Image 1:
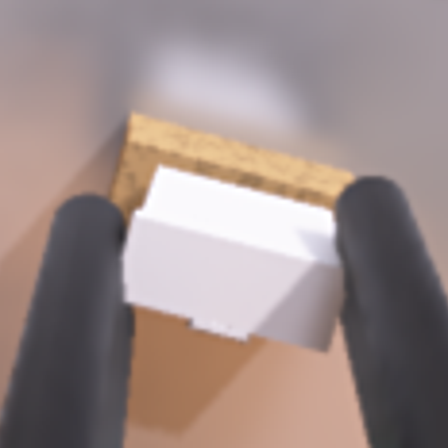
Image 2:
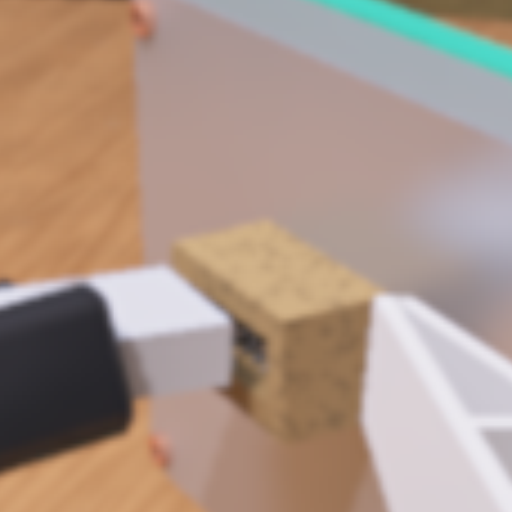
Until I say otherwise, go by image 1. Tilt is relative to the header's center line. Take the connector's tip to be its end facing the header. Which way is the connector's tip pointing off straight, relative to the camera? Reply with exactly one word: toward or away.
away

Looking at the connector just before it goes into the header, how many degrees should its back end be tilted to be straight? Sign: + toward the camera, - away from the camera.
-5°

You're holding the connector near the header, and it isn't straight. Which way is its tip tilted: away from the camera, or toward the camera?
away

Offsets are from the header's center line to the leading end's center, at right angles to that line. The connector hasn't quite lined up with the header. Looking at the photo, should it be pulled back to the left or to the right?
It should be pulled back to the left.

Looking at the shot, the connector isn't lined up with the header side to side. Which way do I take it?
Left

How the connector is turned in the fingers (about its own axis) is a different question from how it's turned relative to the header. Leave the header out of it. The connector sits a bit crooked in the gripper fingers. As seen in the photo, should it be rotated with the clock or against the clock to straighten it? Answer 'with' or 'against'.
against

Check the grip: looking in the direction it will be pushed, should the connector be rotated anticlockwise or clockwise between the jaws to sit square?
It should be rotated anticlockwise between the jaws.

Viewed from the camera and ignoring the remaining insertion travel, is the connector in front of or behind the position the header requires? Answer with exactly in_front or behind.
in_front

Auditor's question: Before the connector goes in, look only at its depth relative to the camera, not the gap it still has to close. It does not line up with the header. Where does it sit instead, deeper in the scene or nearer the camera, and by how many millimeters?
Nearer the camera, 3.1 mm

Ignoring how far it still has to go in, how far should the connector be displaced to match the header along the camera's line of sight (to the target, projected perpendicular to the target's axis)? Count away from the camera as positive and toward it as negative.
+3.1 mm

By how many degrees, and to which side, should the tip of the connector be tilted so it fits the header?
3° to the left
